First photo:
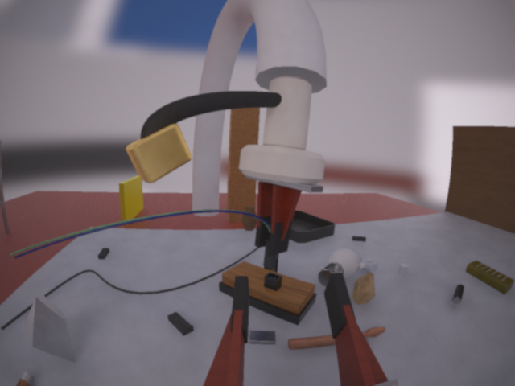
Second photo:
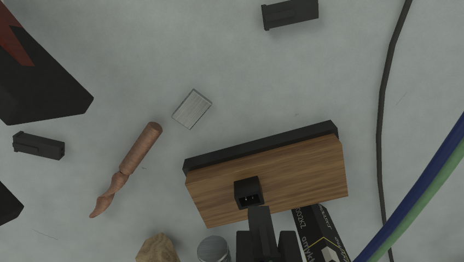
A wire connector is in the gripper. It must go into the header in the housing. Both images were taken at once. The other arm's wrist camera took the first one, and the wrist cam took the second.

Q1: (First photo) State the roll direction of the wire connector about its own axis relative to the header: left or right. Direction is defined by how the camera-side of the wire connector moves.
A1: Left
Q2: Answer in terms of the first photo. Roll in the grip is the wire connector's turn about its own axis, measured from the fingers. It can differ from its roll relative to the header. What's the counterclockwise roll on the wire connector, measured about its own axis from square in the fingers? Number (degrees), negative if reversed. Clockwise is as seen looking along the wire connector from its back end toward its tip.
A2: 0
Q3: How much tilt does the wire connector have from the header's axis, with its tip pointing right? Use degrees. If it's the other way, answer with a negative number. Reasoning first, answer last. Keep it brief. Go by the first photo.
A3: Tip at [269, 267]
10 mm back along its center line: [270, 258]
If it were straight, that would be at [269, 258]
The difference has a component of 0.5 px right
At about 0.97 px/mm, that's 0.5 / 0.97 = 0.5 mm
Its back end leans asin(0.5 / 10) = 3° that way, so its tip points left
Final answer: -3
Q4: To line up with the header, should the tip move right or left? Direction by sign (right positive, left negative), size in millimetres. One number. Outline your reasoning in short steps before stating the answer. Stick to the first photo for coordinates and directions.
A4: Tip at [269, 267], header at [273, 276]
Gap along the axis ≈ 11.4 mm
Pushed straight in, it lands at [268, 276]
Its miss has a component of 5.2 px left
Scale that way ≈ 0.94 px/mm
Offset = 5.2 / 0.94 = 5.5 mm
Final answer: +5.5
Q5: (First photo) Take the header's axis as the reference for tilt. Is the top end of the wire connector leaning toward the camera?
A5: No
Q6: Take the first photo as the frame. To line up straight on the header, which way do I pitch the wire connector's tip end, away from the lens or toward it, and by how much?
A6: Away from the lens, 5°
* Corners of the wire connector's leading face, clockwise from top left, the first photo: [263, 265], [267, 264], [275, 268], [270, 269]
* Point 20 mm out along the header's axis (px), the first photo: [274, 260]
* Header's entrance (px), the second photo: [249, 200]
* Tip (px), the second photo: [257, 209]
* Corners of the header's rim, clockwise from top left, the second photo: [238, 198], [257, 193], [260, 202], [241, 207]
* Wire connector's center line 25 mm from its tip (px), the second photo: [264, 253]
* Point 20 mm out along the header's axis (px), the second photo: [252, 227]
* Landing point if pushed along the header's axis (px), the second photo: [255, 195]
